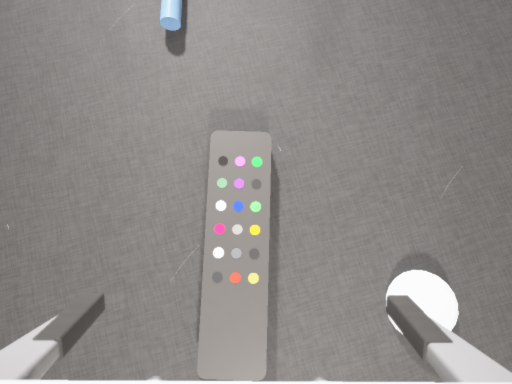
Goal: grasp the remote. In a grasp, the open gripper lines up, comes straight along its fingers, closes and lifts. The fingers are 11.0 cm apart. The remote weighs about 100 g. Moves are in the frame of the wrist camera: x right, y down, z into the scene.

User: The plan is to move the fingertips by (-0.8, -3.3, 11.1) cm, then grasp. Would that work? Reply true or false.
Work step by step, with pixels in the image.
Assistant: Open fingertips: (162, 206) and (315, 207)
Their height above the table: 0.8 cm
Way in: clear.
The fingers overlap it by 1.1 cm from their tips.
Width at the pads: 4.3 cm
Once gripped, the pads press on it head-on.
Weight: about 100 g
Center of mass: (237, 247)
The pads can hold that.
Answer: true
